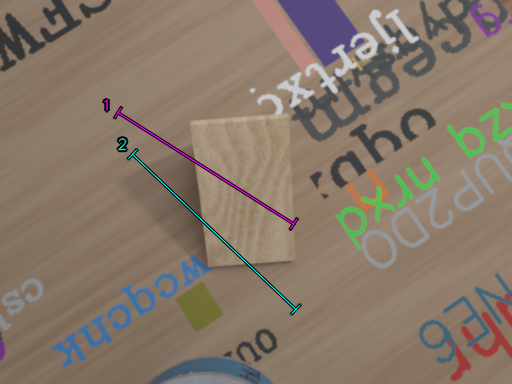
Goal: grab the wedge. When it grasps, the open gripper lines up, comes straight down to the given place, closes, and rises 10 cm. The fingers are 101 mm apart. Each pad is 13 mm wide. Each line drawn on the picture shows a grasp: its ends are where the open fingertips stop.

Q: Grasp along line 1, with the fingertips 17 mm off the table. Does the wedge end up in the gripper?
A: No
